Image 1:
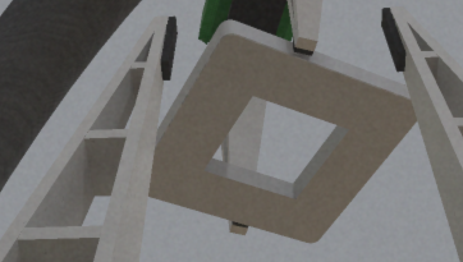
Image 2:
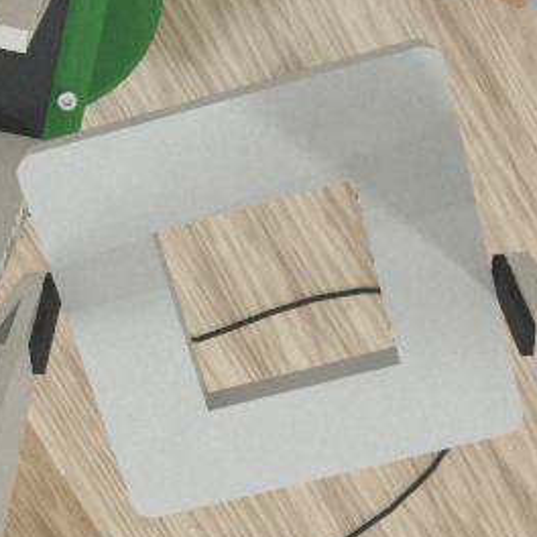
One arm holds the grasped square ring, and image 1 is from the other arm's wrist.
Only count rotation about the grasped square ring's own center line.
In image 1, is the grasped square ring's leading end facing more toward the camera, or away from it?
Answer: toward

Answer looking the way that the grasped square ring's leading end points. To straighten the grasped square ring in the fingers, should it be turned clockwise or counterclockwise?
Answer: clockwise

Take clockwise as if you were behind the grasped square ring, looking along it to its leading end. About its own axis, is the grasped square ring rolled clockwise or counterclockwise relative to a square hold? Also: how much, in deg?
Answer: counterclockwise, 13.2 degrees
